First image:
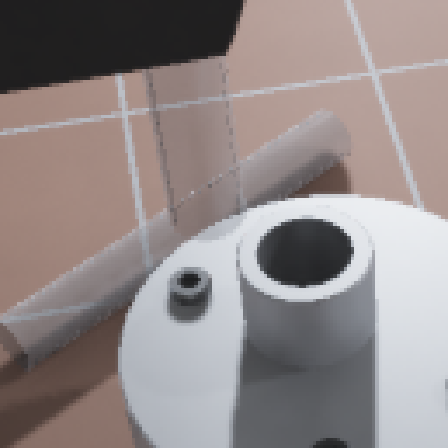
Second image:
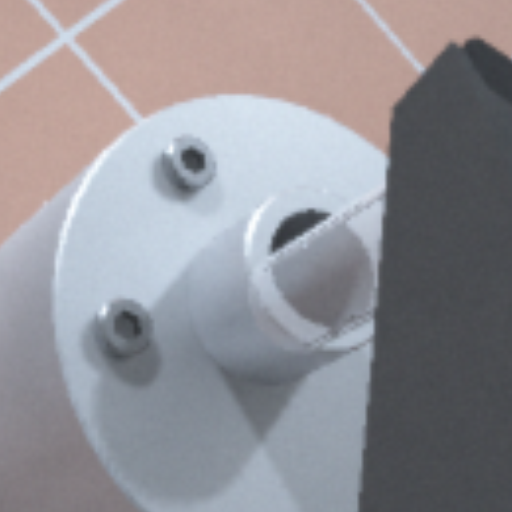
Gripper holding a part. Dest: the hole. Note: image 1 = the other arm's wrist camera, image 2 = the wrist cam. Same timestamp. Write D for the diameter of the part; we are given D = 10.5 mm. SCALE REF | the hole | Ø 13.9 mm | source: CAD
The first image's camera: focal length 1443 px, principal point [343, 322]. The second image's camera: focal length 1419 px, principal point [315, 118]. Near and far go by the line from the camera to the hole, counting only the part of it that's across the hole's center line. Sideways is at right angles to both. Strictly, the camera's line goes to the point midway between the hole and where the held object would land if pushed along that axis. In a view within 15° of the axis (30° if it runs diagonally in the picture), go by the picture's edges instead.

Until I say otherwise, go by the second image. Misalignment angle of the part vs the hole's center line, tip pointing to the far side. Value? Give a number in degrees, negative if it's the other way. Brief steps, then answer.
Tip at [293, 302]
10 mm back along its center line: [347, 271]
If it were straight, that would be at [347, 271]
The difference has a component of 0.1 px to the near side
At about 8.02 px/mm, that's 0.1 / 8.02 = 0.0 mm
Its rear end leans asin(0.0 / 10) = 0° that way
Final answer: 0
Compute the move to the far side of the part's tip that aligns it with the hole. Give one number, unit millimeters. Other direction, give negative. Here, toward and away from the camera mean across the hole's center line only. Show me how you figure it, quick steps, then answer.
The second image: tip at [293, 302], hole at [322, 267]
The first image: tip at [207, 213], hole at [304, 251]
Let g be the gap along the axis, d the offset away from the second image's camera, and s the offset downward in the second image
s ≈ 1.6 mm
In the second image it looks -4.4 mm out along the axis: 0.62 g + 0.78 d - 0.01 s = -4.4
In the first image it looks -12.8 mm across the axis (right is positive): 0.99 d - 0.12 s = -12.8
Solving: g = 9.0 mm, d = -12.7 mm
Final answer: 12.7
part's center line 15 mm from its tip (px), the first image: [194, 129]
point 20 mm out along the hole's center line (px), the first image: [295, 144]
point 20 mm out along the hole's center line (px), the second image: [428, 204]
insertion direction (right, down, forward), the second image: [-0.53, 0.40, 0.75]
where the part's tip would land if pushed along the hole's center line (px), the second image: [249, 327]
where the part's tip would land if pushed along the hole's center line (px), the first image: [214, 259]
